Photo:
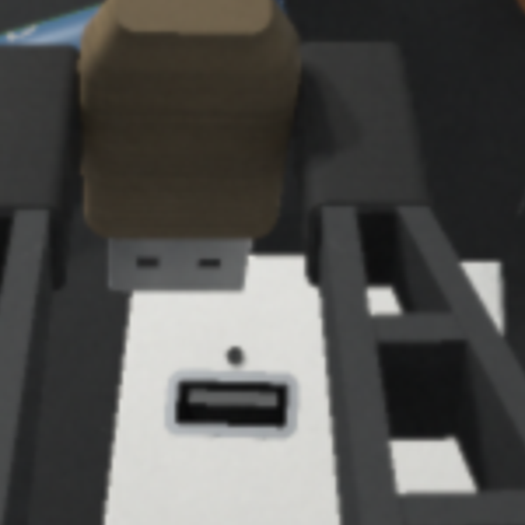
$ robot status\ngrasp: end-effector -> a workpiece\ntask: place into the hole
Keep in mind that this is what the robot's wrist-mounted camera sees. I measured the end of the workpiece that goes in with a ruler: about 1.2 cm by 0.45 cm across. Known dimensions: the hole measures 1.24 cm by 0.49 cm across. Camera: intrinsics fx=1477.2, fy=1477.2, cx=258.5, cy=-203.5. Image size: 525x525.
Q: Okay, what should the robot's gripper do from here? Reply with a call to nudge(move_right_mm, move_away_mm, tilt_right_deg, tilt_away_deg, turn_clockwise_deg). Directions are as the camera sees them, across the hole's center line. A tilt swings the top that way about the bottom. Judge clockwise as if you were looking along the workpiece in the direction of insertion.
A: nudge(2.3, 2.0, -8, 1, 5)
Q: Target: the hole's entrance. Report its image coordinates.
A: (231, 403)
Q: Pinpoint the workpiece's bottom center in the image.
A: (177, 268)
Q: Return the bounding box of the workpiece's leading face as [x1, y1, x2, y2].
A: [109, 245, 244, 293]
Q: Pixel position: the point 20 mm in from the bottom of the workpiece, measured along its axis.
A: (184, 153)
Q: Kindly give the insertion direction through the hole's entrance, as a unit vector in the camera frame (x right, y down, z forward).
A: [0.07, 0.68, 0.73]
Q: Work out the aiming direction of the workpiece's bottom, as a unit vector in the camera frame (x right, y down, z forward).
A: [-0.07, 0.69, 0.72]
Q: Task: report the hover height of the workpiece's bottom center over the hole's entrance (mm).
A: 39
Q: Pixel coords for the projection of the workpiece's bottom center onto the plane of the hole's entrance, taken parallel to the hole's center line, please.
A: (215, 427)
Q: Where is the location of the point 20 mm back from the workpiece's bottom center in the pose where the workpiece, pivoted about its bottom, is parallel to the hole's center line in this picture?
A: (150, 157)
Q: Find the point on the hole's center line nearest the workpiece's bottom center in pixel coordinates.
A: (198, 241)
